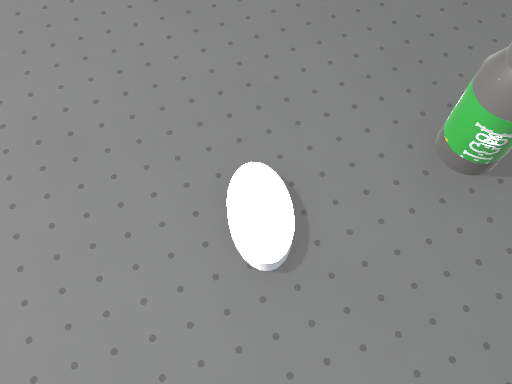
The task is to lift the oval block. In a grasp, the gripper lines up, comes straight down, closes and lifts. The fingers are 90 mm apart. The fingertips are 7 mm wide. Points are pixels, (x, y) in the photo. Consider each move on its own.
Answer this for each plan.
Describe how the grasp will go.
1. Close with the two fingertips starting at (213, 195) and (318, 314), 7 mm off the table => It slips out as the fingers close.
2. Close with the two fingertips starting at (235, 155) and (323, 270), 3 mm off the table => It slips out as the fingers close.
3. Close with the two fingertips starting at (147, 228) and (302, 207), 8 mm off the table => It's held firmly, and lifts cleanly.
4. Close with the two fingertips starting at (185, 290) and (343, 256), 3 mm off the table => A finger catches its edge, and pushes it aside.
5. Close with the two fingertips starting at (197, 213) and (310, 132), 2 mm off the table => It slips out as the fingers close.
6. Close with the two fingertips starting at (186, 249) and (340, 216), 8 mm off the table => It's held firmly, and lifts cleanly.
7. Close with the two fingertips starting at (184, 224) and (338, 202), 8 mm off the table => It's held firmly, and lifts cleanly.
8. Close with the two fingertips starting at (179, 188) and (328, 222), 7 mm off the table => It's held firmly, and lifts cleanly.
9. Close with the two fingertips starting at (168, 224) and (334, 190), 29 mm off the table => The fingers miss it, and close on air.
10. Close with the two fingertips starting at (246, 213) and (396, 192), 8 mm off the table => A finger hits the oval block on the way in.
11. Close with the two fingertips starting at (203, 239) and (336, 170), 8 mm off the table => It's held firmly, and lifts cleanly.
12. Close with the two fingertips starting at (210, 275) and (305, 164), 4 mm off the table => It's held firmly, and lifts cleanly.
